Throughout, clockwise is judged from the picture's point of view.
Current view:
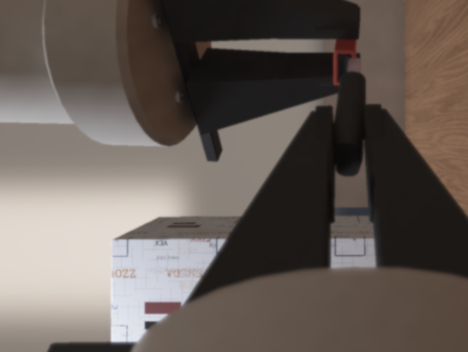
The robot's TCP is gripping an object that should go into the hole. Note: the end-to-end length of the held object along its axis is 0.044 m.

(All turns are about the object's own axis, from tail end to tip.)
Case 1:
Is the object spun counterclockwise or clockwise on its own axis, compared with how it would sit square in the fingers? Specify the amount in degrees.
0 deg
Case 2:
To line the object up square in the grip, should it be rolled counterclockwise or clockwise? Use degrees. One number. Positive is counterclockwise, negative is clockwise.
0
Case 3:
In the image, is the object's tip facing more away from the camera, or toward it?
Away
